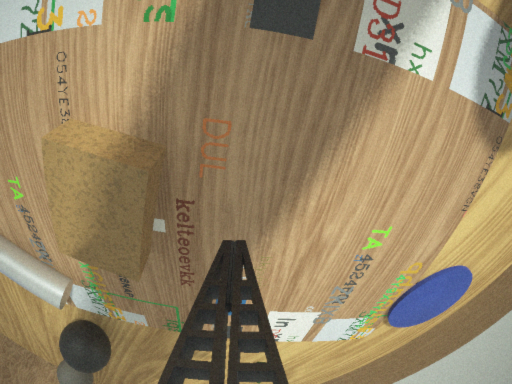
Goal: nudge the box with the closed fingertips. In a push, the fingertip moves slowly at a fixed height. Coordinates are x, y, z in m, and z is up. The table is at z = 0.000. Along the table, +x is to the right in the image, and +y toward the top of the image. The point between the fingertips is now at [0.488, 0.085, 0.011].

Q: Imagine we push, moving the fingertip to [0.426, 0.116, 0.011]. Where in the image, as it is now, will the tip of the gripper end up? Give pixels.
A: [102, 194]

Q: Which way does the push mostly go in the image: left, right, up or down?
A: left

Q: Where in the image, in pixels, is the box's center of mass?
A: [101, 206]

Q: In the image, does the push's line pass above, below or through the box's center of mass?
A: Above it

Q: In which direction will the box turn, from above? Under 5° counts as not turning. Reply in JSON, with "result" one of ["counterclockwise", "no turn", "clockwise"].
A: {"result": "counterclockwise"}

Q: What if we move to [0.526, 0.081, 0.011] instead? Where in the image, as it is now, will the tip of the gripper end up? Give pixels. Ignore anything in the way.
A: [310, 250]

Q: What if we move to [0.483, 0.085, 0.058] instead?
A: [214, 333]

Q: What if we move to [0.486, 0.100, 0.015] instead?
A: [226, 229]

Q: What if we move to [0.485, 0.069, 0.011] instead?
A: [229, 267]
